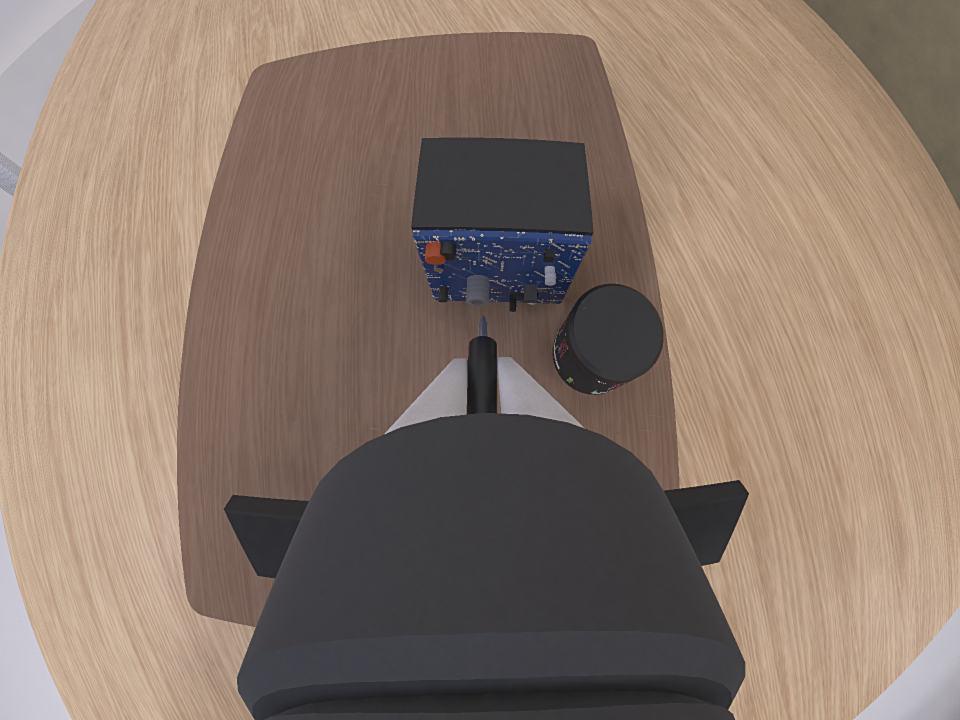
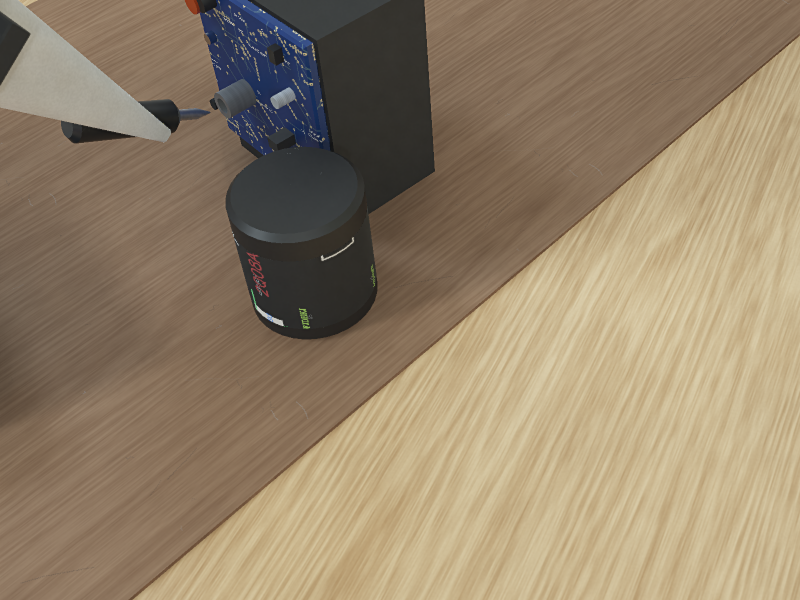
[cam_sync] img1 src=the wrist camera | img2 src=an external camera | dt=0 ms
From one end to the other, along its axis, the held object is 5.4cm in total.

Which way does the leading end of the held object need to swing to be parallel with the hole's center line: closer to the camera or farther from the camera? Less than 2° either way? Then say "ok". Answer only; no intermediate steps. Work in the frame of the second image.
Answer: closer

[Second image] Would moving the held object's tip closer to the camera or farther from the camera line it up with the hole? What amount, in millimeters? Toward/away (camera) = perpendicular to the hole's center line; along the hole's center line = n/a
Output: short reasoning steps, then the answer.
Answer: The second image: leading end at [209, 112], hole at [222, 105]
The first image: leading end at [483, 315], hole at [477, 302]
Let g be the gap along the axis, d the offset away from the second image's camera, and s the offset downward in the second image
s ≈ -0.1 mm
In the second image it looks 5.0 mm out along the axis: 0.94 g + 0.35 d = 5.0
In the first image it looks 2.8 mm across the axis (right is positive): -0.76 d + 0.65 s = 2.8
Solving: g = 6.7 mm, d = -3.8 mm
So: farther, 3.8 mm

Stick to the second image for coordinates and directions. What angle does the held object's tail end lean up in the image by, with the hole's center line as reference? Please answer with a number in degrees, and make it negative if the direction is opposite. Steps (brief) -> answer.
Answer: Leading end at [209, 112]
50 mm back along its center line: [79, 124]
If it were straight, that would be at [86, 180]
The difference has a component of 51.3 px up in the image
At about 3.17 px/mm, that's 51.3 / 3.17 = 16.2 mm
Its tail end leans asin(16.2 / 50) = 19° that way, so its leading end points down in the image
So: +19
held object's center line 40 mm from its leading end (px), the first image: [481, 392]
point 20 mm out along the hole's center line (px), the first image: [476, 346]
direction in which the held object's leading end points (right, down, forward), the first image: [0.02, -0.80, 0.60]
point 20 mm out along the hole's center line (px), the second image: [175, 131]
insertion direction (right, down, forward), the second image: [0.75, -0.52, 0.40]
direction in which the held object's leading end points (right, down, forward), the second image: [0.71, -0.20, 0.68]
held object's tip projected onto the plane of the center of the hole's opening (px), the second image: [225, 103]
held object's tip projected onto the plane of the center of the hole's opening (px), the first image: [483, 300]
